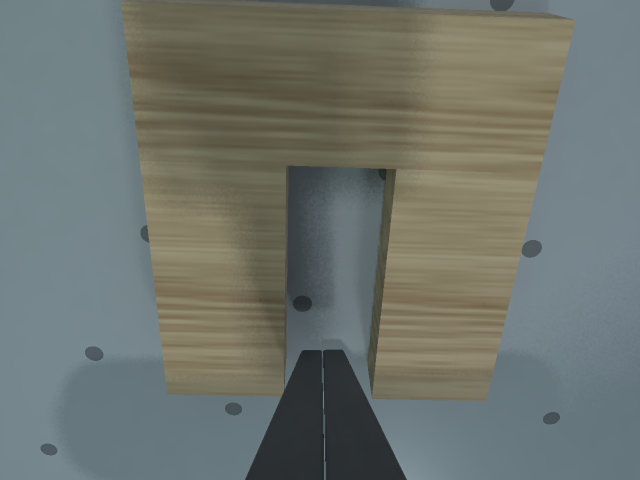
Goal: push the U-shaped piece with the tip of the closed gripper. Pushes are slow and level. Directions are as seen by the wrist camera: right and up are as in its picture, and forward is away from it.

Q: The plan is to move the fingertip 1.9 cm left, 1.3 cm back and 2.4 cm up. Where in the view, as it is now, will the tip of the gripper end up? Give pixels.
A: (238, 266)

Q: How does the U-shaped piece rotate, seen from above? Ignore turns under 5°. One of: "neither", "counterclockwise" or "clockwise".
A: clockwise

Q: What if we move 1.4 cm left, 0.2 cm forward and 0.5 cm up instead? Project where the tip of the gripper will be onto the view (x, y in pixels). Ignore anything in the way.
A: (265, 339)
